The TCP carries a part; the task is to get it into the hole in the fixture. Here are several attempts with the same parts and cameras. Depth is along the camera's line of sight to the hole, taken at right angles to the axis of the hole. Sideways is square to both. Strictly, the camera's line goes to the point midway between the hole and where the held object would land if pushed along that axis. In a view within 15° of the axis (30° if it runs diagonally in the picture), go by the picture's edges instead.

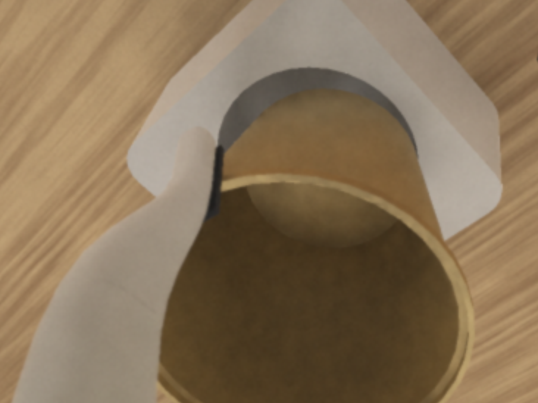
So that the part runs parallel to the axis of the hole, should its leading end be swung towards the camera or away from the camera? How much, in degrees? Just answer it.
towards, 3°

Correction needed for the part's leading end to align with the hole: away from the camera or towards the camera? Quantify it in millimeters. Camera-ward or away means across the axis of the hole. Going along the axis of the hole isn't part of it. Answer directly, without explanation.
away, 1 mm

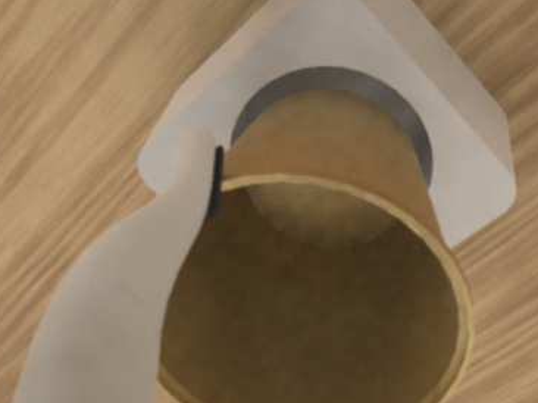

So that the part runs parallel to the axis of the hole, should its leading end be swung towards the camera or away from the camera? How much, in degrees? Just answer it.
0°

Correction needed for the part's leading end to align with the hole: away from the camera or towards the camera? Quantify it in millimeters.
0 mm

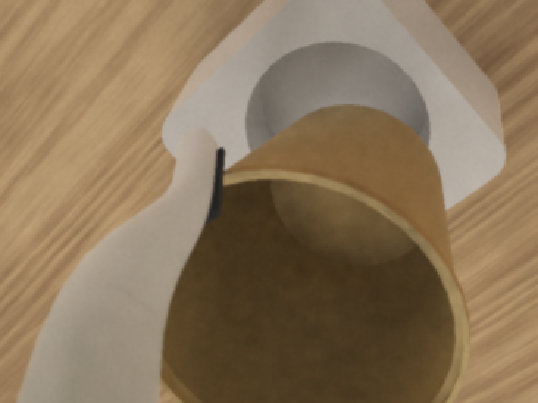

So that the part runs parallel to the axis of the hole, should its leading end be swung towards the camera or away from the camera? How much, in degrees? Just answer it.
towards, 2°

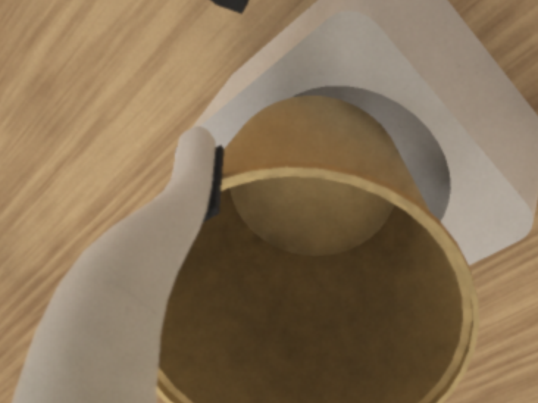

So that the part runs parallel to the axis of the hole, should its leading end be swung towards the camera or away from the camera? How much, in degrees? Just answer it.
towards, 14°

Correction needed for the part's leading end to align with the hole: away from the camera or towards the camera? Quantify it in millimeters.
0 mm

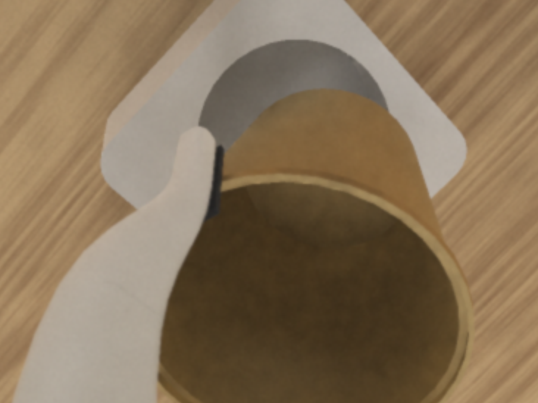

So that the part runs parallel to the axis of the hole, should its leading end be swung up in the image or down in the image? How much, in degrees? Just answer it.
down, 13°

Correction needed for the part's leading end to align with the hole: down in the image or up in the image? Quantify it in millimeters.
up, 4 mm

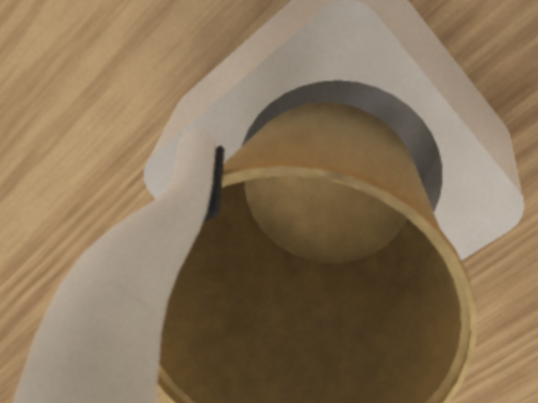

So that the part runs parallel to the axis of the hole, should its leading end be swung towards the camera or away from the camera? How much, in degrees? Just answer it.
towards, 3°

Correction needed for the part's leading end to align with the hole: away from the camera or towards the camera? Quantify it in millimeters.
towards, 2 mm

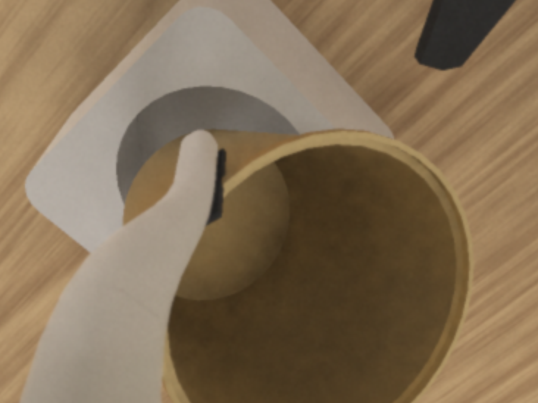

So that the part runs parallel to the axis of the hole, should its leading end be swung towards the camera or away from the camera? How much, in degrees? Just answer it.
towards, 21°

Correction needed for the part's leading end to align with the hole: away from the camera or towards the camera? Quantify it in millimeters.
towards, 3 mm

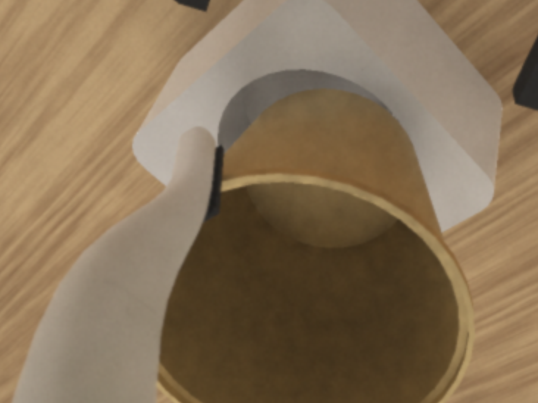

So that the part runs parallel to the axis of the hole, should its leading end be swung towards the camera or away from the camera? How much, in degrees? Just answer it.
towards, 10°

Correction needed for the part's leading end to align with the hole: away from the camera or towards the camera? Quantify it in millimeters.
away, 4 mm
